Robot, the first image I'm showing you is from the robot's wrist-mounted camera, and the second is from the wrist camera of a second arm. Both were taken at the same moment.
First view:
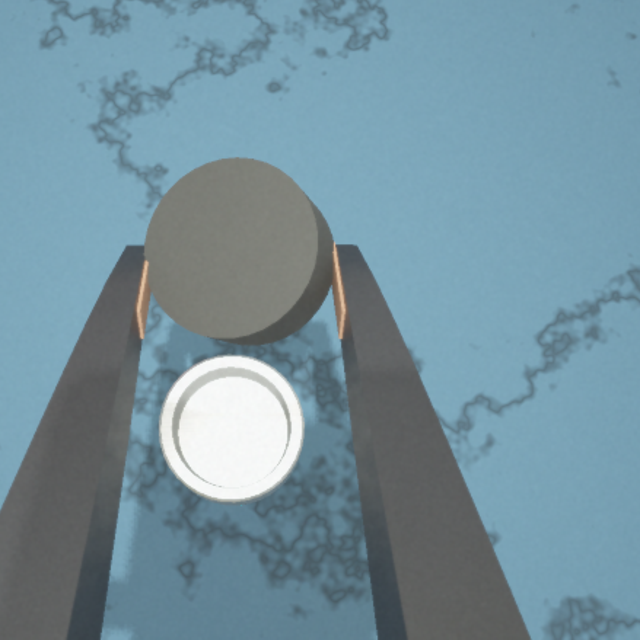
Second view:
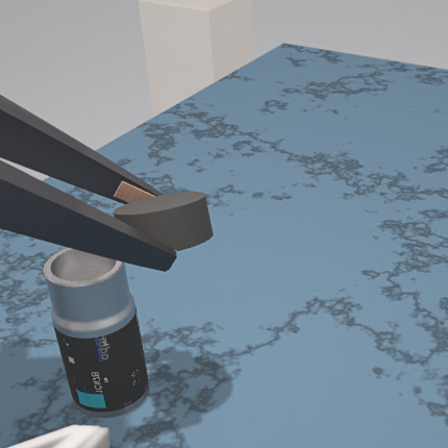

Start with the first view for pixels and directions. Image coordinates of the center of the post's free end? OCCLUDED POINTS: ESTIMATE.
[231, 426]
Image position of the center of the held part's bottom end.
[253, 262]
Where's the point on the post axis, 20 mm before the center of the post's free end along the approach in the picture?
[229, 419]
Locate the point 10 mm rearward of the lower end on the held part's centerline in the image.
[239, 254]
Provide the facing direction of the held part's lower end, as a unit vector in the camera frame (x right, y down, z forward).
[0.33, 0.16, 0.93]
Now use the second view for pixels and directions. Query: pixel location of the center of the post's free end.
[83, 263]
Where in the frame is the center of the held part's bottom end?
[168, 242]
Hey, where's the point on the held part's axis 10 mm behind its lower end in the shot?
[163, 220]
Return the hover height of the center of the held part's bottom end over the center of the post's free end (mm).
8.7
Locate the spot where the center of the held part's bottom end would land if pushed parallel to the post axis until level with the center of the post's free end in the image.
[170, 259]
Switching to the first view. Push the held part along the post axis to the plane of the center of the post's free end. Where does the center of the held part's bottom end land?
[253, 272]
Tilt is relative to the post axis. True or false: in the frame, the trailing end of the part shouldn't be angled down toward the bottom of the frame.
True
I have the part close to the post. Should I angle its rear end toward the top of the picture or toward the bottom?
Top
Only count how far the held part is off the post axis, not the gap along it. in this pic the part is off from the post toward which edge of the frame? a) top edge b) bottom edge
a
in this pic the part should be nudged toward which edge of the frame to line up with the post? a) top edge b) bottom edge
b
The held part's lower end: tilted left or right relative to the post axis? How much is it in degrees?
19° right
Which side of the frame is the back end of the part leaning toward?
Left
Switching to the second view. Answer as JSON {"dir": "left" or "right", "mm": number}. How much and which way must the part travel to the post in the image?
{"dir": "left", "mm": 37.6}
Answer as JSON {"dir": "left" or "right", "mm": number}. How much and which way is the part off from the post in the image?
{"dir": "right", "mm": 37.6}
